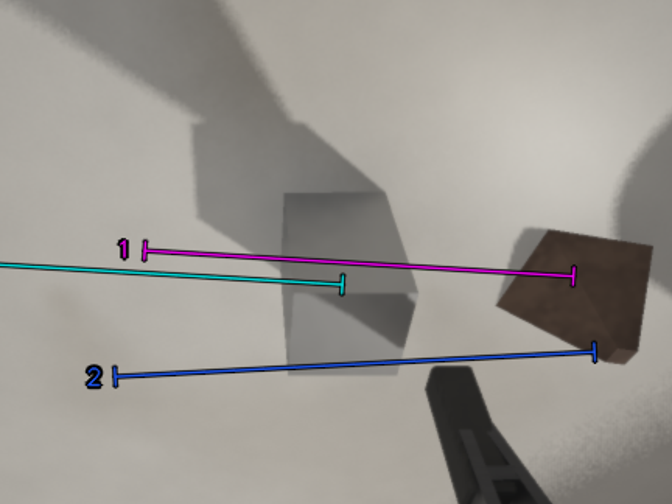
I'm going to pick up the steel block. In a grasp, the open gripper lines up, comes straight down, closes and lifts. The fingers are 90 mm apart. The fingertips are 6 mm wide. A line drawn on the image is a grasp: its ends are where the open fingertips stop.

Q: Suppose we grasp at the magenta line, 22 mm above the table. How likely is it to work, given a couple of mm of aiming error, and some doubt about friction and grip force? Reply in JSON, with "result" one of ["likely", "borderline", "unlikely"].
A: {"result": "likely"}
